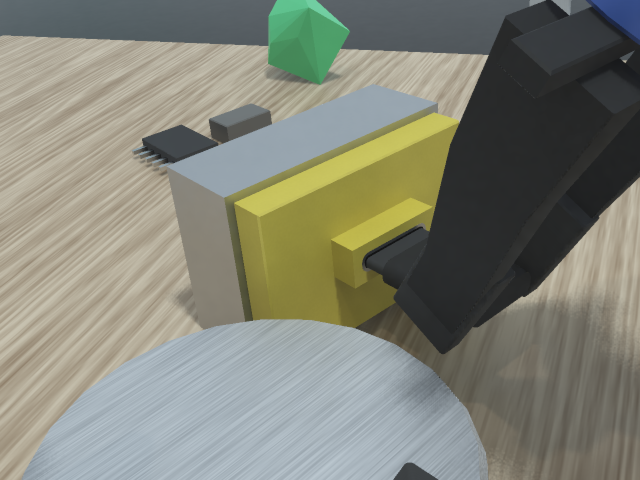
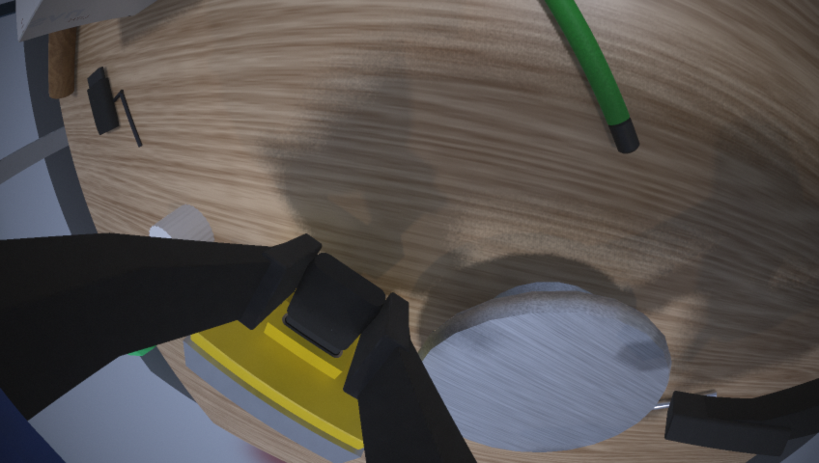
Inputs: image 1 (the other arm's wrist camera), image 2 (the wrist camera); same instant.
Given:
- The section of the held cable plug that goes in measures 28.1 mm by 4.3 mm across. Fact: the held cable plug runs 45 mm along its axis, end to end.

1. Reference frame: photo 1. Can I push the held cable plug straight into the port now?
Yes. It's lined up and straight, so guide it straight in.
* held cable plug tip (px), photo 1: [395, 247]
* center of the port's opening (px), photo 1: [394, 246]
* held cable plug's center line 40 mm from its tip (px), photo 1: [488, 292]
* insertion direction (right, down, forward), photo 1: [-0.65, -0.34, 0.68]
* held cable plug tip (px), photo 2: [312, 335]
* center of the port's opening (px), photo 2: [312, 335]
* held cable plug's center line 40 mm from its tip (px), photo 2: [344, 287]
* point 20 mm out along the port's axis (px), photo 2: [326, 314]
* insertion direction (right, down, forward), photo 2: [-0.50, 0.65, 0.57]
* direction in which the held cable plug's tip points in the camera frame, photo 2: [-0.49, 0.65, 0.58]
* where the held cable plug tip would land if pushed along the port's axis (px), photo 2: [312, 335]
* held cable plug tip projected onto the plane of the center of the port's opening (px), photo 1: [394, 247]
